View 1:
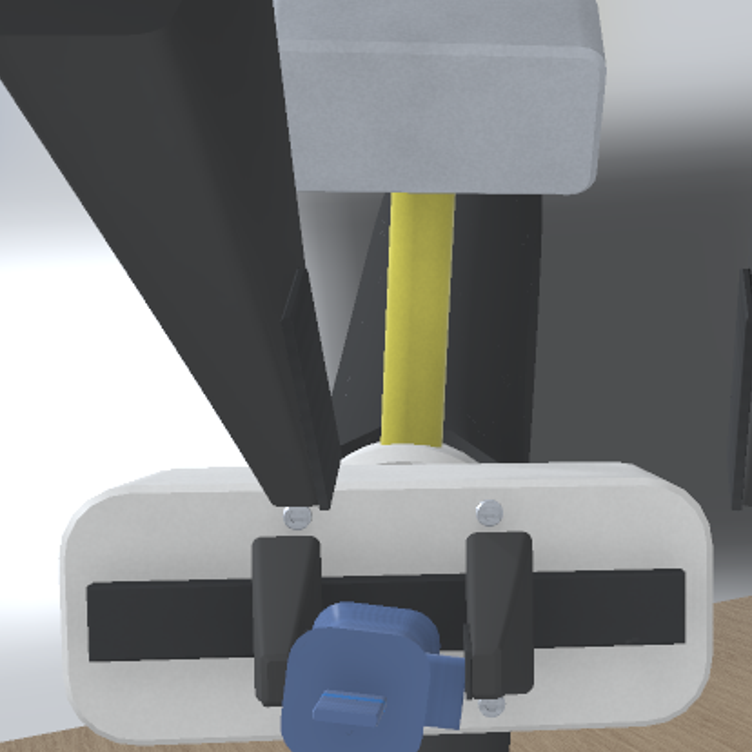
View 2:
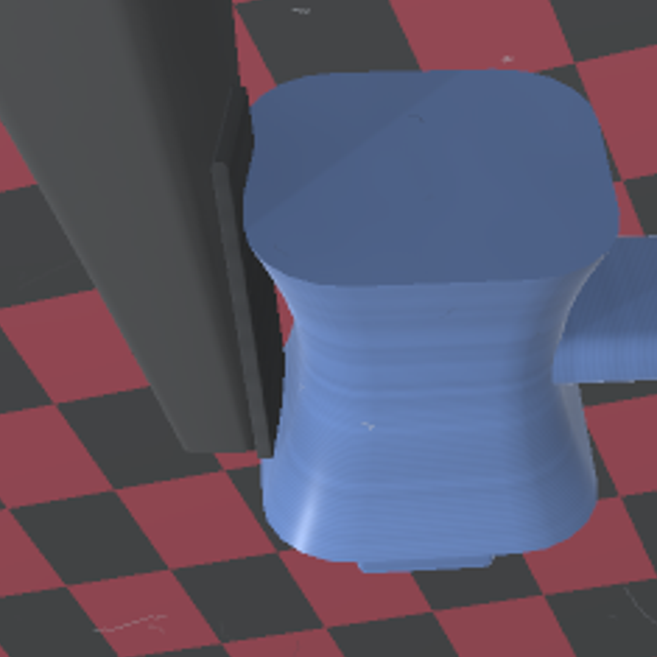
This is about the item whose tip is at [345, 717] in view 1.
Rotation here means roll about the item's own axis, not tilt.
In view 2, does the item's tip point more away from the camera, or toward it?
Away

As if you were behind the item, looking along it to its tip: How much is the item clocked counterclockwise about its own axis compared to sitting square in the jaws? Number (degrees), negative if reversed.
8.1

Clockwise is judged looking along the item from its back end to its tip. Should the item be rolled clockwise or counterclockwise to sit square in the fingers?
Clockwise

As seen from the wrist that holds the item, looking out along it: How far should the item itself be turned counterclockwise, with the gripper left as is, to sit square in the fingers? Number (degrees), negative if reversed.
-8.1

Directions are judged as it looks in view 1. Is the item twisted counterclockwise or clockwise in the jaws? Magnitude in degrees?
8.1° clockwise
